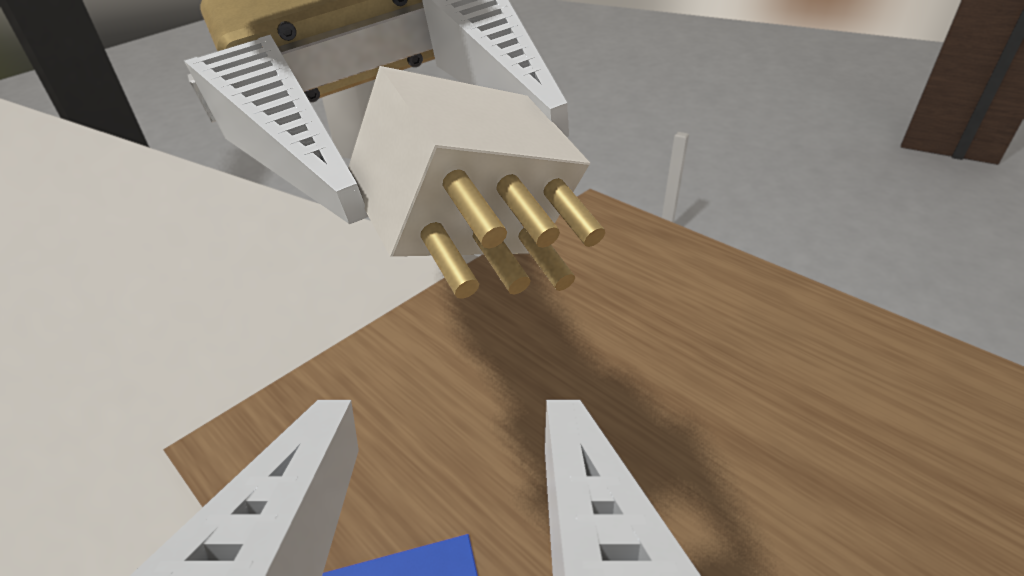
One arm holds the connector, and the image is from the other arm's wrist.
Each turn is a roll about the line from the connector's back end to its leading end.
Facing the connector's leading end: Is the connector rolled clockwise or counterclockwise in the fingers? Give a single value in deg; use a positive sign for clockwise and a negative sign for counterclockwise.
+30
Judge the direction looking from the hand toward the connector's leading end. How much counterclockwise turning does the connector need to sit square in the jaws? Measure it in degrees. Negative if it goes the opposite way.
-30
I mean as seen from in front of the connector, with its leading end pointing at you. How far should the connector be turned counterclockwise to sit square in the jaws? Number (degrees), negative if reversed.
+30
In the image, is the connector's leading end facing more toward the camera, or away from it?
Toward
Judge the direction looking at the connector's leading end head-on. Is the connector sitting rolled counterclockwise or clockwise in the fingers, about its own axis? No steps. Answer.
Clockwise
